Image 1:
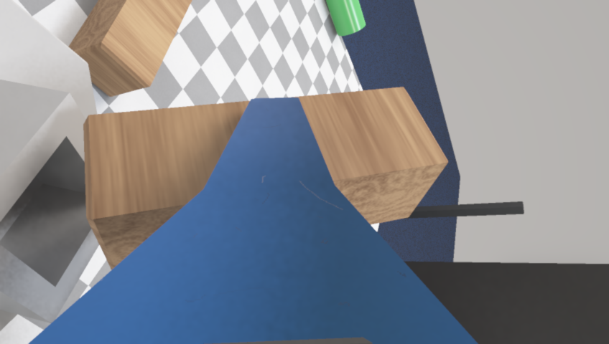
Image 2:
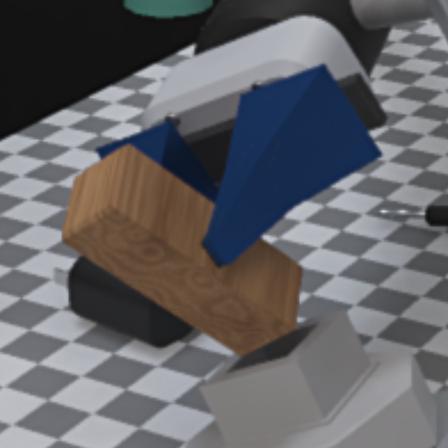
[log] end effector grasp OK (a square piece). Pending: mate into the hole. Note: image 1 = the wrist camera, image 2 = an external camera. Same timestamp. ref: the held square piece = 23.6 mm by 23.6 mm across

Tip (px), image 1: (97, 199)
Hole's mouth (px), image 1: (60, 214)
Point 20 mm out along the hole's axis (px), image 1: (146, 233)
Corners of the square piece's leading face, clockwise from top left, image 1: (83, 124), (105, 186), (111, 269), (86, 217)
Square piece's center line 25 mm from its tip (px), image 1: (223, 180)
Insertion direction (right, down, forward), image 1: [-0.97, -0.20, 0.13]
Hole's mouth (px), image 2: (273, 347)
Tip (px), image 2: (274, 313)
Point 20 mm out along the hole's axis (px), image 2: (245, 291)
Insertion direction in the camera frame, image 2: [0.40, 0.87, 0.28]
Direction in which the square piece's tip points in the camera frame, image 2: [0.66, 0.47, 0.59]
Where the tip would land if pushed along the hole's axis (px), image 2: (289, 345)
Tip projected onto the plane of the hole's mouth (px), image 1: (48, 188)
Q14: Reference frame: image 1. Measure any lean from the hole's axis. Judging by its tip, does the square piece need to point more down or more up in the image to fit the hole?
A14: up
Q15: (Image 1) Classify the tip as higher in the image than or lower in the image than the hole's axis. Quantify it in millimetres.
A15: 5 mm higher
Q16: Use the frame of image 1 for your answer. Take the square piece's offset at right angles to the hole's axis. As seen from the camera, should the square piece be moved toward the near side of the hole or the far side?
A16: far
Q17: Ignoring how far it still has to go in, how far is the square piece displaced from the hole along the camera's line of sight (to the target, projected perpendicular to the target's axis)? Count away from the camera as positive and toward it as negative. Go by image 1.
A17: -6 mm
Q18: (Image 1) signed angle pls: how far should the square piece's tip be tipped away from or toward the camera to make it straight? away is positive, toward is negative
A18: +23°
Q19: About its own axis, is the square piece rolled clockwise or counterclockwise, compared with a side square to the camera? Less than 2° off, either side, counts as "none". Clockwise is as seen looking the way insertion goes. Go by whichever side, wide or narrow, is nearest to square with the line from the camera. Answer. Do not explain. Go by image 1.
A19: Clockwise
